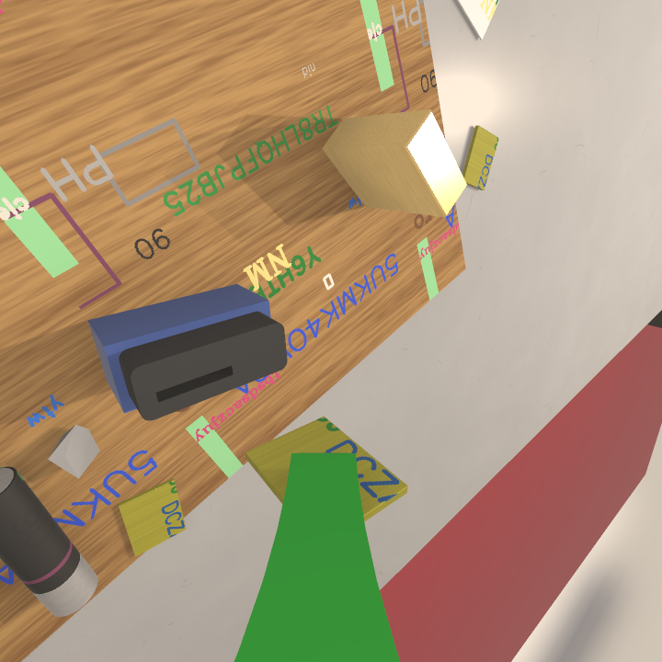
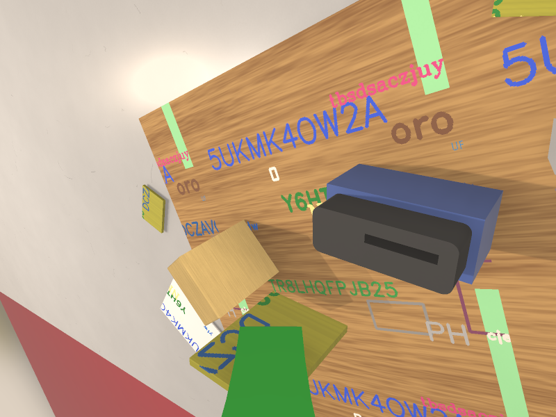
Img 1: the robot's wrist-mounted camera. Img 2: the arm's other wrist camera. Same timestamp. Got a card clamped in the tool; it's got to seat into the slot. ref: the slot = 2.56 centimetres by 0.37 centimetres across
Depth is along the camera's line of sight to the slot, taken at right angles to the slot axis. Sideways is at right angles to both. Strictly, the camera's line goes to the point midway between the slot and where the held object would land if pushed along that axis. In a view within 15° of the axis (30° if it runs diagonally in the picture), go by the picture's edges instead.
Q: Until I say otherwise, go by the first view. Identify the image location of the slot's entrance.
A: [196, 383]

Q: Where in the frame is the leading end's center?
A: [286, 435]

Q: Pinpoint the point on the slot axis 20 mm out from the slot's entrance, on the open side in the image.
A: [221, 410]

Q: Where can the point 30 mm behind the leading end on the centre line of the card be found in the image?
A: [361, 510]

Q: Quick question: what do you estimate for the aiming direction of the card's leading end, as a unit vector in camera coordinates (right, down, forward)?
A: [-0.60, -0.34, 0.72]

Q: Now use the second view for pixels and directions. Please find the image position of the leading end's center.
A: [308, 309]

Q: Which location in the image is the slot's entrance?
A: [399, 248]

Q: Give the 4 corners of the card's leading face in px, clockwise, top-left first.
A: [273, 290], [348, 325], [347, 331], [273, 296]

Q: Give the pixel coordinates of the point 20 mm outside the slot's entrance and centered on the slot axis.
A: [373, 277]

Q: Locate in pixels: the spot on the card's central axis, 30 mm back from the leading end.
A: [233, 381]

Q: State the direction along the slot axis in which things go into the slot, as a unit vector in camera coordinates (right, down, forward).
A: [0.61, -0.36, 0.71]

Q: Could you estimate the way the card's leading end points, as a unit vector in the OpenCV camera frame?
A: [0.60, -0.34, 0.72]

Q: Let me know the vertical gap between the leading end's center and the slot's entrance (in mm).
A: 42.8 mm

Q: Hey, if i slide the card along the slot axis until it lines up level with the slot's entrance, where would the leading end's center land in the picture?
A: [376, 242]

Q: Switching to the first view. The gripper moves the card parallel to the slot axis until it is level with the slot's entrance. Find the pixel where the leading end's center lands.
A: [220, 373]

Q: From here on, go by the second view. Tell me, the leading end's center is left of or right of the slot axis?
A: Left

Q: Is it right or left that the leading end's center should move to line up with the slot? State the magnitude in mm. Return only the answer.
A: Right, 6.8 mm

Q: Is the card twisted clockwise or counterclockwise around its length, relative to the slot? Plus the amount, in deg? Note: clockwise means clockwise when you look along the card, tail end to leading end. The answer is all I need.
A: Clockwise, 2 degrees

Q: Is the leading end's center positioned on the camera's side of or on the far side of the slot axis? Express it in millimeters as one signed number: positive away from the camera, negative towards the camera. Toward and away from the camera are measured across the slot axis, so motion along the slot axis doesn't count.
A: 4.7

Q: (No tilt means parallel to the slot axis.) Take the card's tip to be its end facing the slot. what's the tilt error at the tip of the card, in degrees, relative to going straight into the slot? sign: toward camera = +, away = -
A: -2°
